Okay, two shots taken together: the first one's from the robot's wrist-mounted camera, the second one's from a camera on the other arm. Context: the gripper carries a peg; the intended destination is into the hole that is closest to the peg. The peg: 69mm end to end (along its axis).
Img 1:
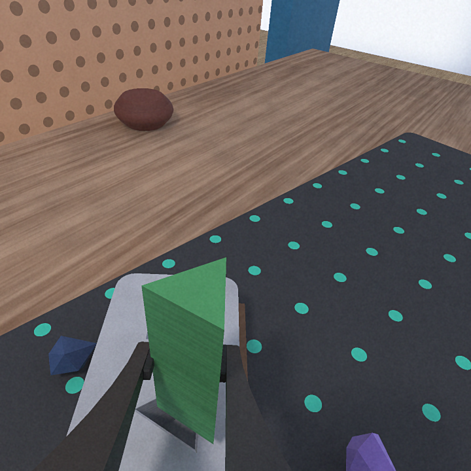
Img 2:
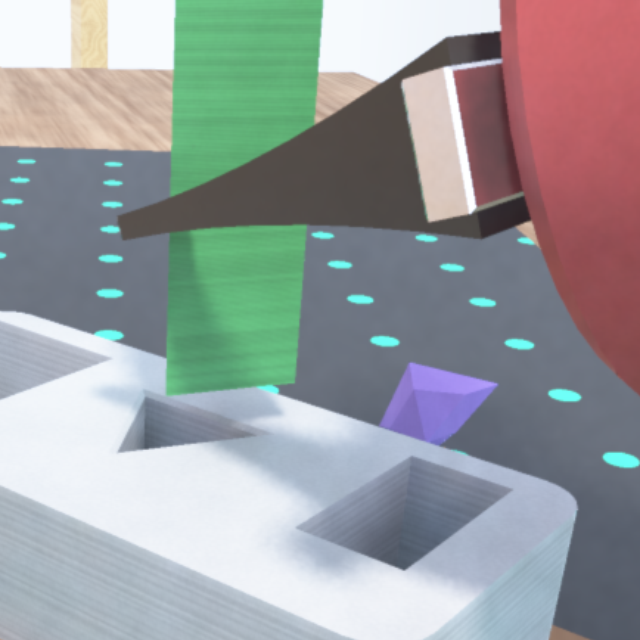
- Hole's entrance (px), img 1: (176, 408)
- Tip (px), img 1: (195, 407)
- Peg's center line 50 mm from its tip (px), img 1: (197, 330)
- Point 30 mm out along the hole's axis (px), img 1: (173, 371)
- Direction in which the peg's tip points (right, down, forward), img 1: [-0.08, 0.77, 0.63]
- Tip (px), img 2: (216, 376)
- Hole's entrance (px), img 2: (175, 424)
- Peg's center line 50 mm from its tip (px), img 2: (228, 99)
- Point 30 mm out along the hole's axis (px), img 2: (180, 269)
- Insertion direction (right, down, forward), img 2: [-0.04, 0.88, 0.47]
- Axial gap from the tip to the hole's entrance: 0.008 m
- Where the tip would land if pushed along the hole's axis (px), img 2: (214, 416)
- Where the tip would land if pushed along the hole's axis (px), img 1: (195, 417)
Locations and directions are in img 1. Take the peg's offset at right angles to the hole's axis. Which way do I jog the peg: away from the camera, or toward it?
away
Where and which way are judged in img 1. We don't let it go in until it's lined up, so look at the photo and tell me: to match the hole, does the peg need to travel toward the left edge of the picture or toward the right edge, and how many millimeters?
Toward the left edge, 8 mm
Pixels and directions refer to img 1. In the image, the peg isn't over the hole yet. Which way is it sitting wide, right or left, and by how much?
Right, 8 mm
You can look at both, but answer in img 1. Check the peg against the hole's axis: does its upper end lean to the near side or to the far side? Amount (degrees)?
Far side, 1 degree
